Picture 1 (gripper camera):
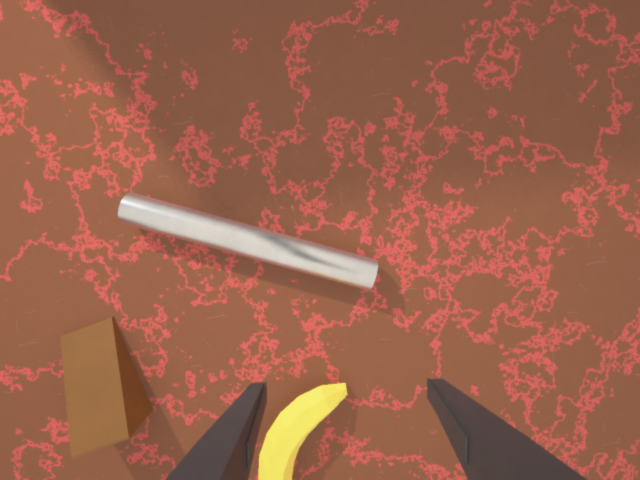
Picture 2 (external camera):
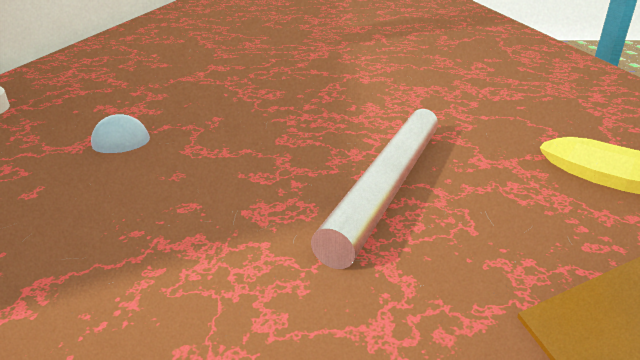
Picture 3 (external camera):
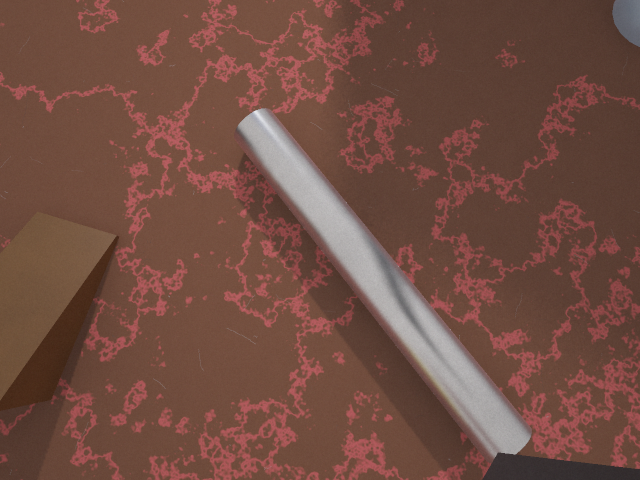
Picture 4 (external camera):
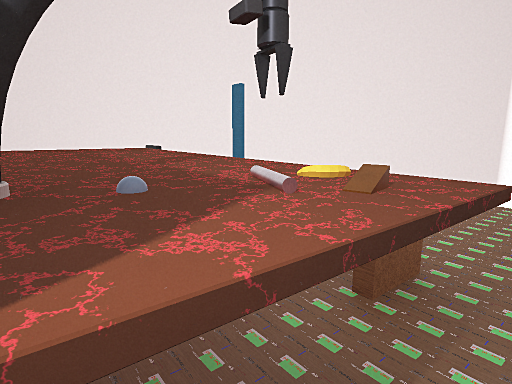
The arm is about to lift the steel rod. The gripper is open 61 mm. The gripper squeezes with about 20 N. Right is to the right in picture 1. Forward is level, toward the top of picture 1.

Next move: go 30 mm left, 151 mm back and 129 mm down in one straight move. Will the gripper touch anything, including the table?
No.
